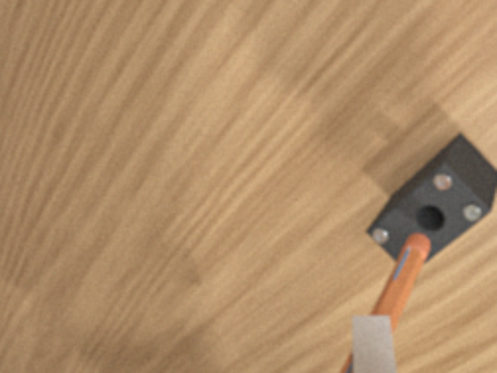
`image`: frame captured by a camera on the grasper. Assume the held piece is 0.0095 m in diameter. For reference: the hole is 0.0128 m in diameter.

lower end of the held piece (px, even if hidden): (419, 242)
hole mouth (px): (430, 218)
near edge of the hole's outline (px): (436, 206)
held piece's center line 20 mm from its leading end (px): (406, 271)
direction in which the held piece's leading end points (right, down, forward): [0.35, -0.45, 0.82]
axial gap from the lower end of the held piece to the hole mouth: 17 mm
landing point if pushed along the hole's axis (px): (428, 223)
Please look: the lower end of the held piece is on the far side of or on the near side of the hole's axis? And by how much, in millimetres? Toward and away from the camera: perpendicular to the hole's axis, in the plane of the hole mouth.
3 mm to the far side
